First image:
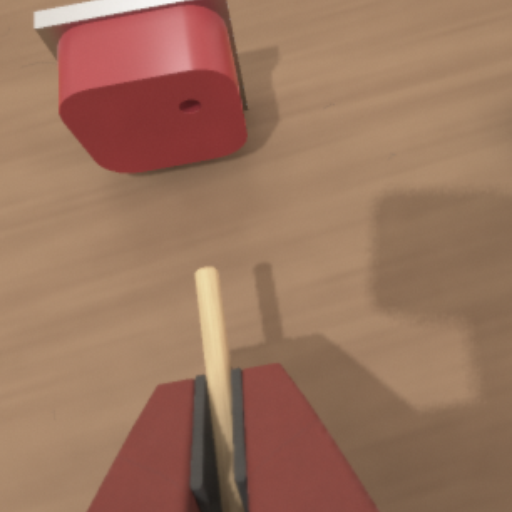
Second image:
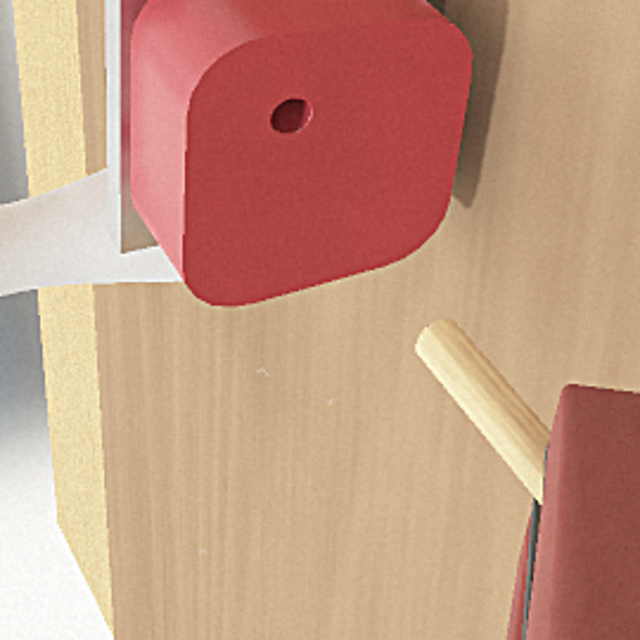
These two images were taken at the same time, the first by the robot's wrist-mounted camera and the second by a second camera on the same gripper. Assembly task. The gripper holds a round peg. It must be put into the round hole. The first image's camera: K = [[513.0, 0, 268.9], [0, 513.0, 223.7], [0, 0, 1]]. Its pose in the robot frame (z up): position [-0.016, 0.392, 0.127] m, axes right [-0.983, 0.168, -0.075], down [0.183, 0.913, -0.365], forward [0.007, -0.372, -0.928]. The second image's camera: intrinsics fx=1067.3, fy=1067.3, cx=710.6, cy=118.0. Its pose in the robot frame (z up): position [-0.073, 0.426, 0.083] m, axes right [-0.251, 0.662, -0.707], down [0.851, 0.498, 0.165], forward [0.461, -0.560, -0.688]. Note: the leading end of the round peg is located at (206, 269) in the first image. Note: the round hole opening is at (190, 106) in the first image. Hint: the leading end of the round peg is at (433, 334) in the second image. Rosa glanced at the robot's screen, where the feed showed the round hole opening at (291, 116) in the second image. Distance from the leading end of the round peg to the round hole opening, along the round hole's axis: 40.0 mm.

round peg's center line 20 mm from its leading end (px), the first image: (219, 378)
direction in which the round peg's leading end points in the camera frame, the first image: [-0.16, -0.91, 0.37]
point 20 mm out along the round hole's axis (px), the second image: (372, 207)
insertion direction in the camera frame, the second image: [-0.66, -0.50, 0.56]
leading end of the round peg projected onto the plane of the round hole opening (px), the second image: (257, 125)
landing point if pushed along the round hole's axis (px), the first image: (183, 96)

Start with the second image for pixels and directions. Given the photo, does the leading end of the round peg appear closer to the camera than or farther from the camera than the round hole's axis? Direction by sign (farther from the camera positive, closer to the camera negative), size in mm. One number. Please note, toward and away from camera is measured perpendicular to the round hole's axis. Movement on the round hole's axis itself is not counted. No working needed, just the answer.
-1.9

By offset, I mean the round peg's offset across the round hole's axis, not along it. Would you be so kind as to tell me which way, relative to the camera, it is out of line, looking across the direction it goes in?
Toward the camera

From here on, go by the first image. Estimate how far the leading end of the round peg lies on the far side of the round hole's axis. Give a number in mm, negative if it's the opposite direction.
-4.0

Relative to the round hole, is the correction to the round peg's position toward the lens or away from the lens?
Away from the lens
